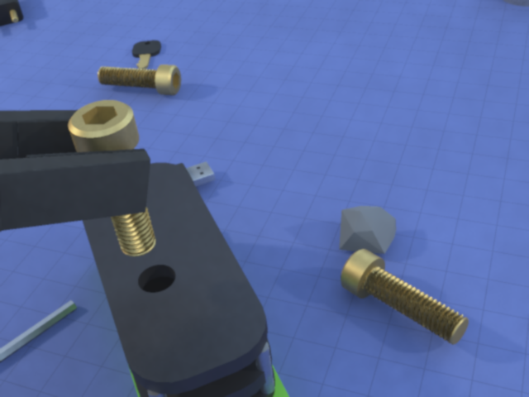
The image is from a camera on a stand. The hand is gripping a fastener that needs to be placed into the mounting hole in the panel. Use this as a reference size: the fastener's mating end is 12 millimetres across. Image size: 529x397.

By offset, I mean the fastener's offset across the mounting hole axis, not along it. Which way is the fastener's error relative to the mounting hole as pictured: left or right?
Left
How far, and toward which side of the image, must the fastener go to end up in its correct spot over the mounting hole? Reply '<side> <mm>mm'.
right 2.6mm
